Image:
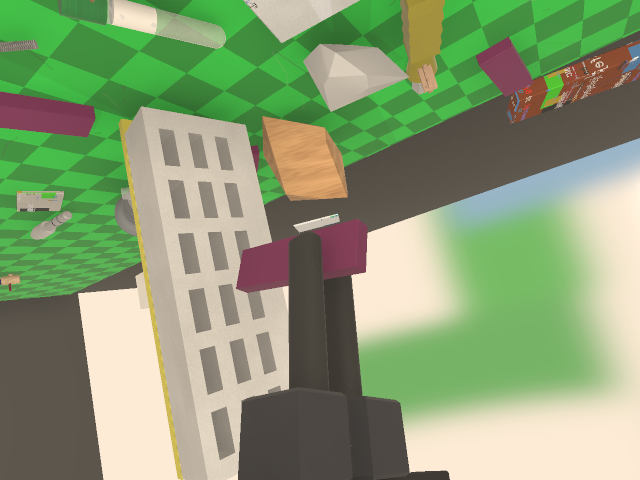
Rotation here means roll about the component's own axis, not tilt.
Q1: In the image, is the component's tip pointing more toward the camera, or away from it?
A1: away
